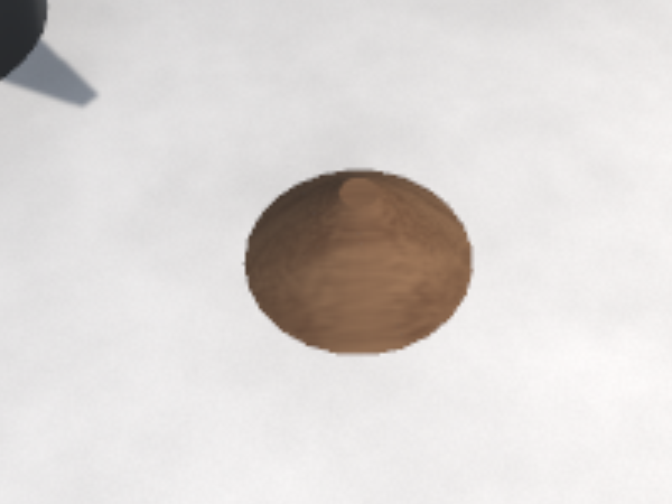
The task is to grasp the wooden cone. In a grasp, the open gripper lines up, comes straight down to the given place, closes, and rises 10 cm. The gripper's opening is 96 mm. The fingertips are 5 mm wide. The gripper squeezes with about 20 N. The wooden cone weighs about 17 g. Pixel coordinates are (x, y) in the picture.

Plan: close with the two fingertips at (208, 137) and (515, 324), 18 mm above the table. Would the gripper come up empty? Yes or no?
Yes
